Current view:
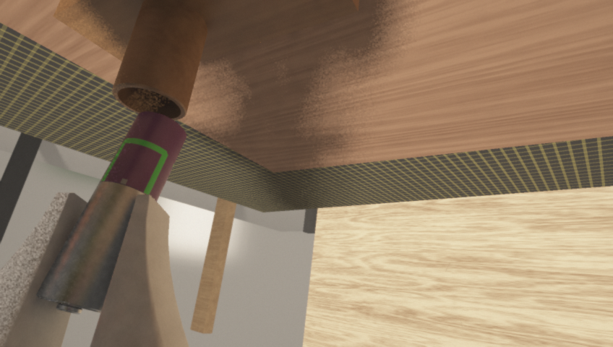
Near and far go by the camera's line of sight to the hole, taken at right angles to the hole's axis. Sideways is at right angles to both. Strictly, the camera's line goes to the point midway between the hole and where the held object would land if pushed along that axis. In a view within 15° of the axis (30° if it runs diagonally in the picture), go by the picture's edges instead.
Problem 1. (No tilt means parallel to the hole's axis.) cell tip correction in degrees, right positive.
-9
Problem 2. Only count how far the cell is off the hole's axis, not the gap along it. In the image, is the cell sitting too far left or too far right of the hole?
Right
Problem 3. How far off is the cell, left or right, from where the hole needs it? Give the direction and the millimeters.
4.7 mm right
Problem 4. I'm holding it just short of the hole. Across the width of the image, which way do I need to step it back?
To the left.
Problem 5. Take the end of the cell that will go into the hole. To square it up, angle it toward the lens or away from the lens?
Toward the lens
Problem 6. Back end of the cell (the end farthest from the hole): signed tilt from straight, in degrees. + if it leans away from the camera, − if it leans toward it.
-6°
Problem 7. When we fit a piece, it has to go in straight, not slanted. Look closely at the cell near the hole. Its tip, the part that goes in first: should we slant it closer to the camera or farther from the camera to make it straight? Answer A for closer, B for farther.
A
